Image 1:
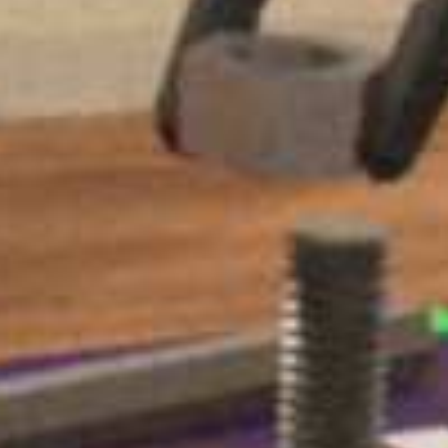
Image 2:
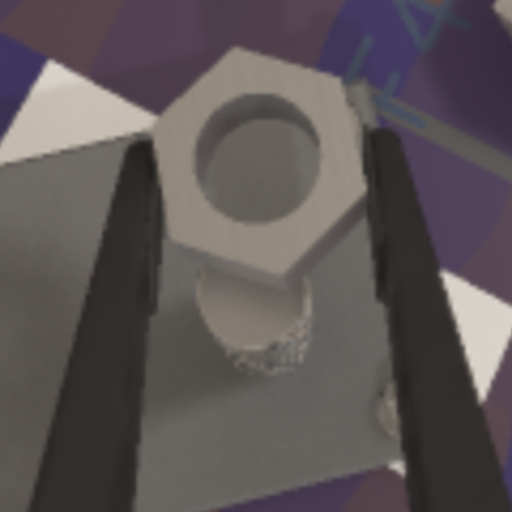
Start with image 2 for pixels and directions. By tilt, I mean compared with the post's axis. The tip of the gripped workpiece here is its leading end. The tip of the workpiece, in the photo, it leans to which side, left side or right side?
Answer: right
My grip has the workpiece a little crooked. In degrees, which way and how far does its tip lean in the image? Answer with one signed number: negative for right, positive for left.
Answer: -3°
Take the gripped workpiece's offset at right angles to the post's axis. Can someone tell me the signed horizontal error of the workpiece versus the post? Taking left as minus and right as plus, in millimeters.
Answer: +1.7 mm
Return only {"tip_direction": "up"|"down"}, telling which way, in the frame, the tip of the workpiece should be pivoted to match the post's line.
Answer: {"tip_direction": "up"}
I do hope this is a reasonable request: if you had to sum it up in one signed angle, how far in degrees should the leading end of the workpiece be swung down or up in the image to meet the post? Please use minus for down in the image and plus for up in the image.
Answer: +2°
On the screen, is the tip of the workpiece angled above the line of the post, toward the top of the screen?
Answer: No
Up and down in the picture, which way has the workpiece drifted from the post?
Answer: Up
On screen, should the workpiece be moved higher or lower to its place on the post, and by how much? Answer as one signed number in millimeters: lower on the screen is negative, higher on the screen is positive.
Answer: -9.4 mm
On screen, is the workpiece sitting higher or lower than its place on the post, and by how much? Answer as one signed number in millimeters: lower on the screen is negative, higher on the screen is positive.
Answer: +9.4 mm
